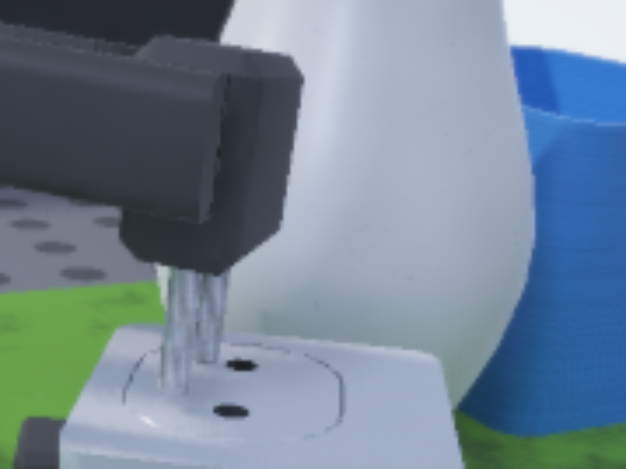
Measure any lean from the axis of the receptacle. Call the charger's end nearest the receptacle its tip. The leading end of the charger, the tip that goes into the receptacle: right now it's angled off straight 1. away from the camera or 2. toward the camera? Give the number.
2
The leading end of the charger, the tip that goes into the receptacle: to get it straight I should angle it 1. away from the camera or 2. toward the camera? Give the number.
1
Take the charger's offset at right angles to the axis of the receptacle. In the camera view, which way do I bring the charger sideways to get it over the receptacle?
To the right
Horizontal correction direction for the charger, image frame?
right
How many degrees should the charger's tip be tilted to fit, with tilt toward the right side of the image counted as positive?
3.9°
